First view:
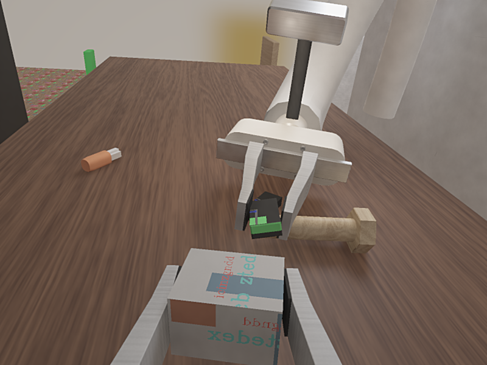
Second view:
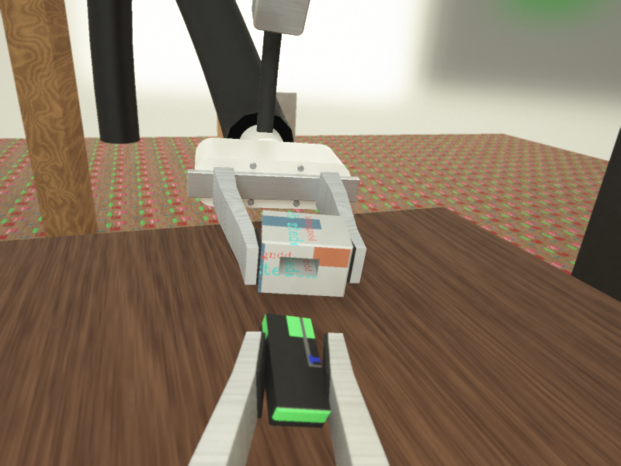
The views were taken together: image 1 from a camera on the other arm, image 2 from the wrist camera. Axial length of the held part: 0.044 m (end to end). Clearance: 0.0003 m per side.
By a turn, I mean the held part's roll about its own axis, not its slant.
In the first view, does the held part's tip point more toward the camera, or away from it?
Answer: Toward
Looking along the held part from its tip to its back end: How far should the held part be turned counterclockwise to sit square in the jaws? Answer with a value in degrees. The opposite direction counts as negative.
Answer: -17
